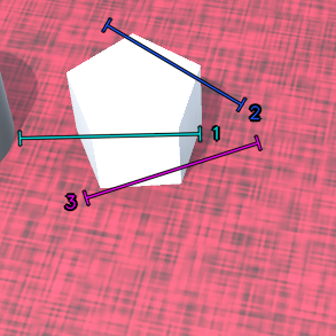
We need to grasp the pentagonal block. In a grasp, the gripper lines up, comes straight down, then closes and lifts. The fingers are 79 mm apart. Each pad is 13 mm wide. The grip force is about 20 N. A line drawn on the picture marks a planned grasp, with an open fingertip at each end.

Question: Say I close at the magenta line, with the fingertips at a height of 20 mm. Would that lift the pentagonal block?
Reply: No
